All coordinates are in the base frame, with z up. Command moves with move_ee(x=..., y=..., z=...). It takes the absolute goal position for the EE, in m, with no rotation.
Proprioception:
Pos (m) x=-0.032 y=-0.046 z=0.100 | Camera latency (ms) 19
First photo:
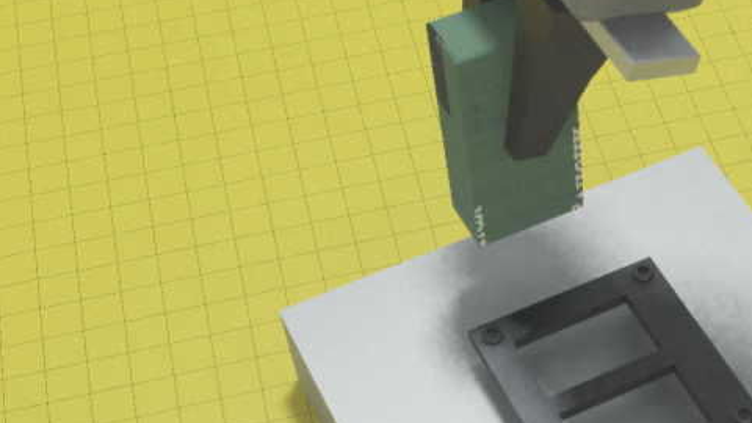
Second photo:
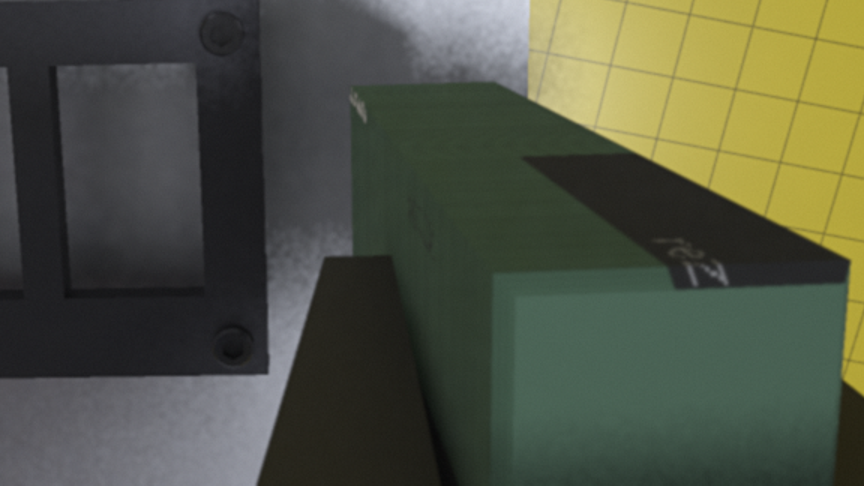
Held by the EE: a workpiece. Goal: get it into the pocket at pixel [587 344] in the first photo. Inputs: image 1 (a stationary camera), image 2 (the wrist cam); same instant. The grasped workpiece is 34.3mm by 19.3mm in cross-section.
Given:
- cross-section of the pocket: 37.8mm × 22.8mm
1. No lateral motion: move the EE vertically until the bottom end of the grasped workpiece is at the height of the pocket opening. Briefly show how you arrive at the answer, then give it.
Now at x=-0.032 y=-0.046 z=0.100
Move by x=0.000 y=0.000 z=-0.016
x: -0.032 + 0.000 = -0.032
y: -0.046 + 0.000 = -0.046
z: 0.100 - 0.016 = 0.084
Answer: move_ee(x=-0.032, y=-0.046, z=0.084)
